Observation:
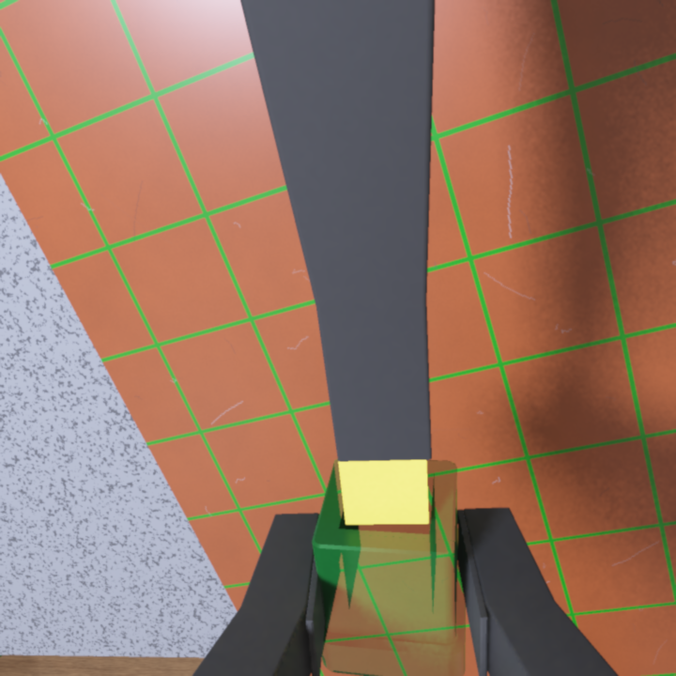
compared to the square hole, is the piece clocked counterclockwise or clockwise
counterclockwise
